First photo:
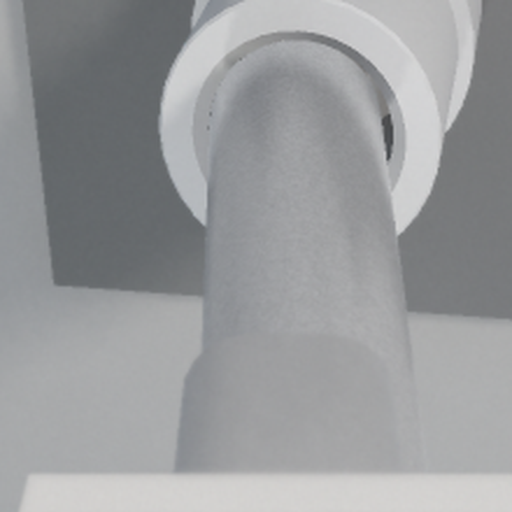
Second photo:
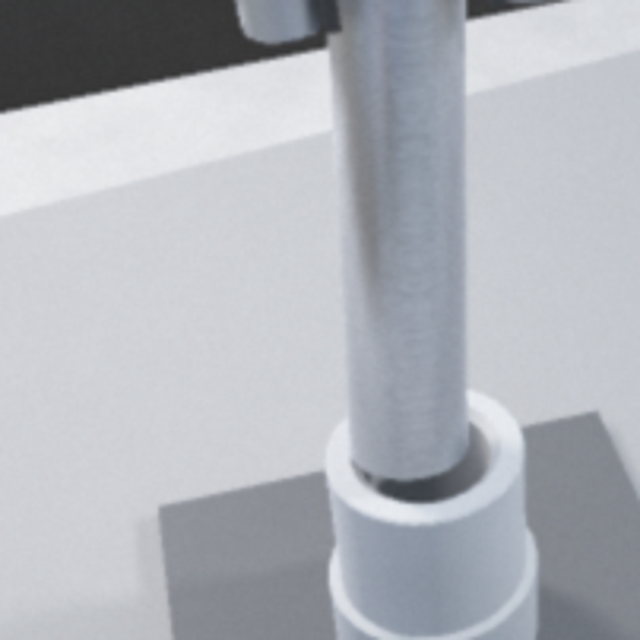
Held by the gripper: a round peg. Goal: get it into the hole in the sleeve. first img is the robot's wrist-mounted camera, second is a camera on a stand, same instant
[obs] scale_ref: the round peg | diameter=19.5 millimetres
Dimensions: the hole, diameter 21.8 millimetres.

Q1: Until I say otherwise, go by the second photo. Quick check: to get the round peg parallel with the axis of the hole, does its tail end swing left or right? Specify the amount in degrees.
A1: 2° left
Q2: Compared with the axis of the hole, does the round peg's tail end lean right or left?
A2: Right
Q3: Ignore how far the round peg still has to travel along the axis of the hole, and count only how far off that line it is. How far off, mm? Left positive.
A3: 2.6 mm
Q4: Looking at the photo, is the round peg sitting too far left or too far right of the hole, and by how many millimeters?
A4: Too far left, 2.6 mm
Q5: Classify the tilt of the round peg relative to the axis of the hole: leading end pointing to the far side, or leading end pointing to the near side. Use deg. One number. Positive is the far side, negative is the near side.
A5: -10
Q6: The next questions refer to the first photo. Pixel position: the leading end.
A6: [295, 124]
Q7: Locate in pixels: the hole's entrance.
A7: [298, 140]
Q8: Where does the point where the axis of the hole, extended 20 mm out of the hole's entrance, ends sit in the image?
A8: [270, 216]
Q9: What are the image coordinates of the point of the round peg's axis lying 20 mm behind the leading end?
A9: [299, 213]
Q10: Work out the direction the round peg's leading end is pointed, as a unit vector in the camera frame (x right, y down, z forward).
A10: [-0.02, -0.70, 0.71]
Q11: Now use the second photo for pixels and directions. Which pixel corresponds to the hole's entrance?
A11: [426, 449]
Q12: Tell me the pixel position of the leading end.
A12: [409, 445]
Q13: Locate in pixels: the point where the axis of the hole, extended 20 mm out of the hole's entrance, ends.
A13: [419, 360]
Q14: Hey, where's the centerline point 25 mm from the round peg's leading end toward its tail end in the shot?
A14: [405, 314]
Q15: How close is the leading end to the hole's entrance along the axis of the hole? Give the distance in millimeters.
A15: 1.9 mm
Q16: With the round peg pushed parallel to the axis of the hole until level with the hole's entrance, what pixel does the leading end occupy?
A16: [410, 453]
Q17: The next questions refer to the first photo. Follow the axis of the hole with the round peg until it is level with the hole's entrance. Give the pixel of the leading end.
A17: [297, 117]
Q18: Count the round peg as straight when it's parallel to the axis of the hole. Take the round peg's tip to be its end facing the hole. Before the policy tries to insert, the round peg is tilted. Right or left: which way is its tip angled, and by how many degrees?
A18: Left, 11 degrees
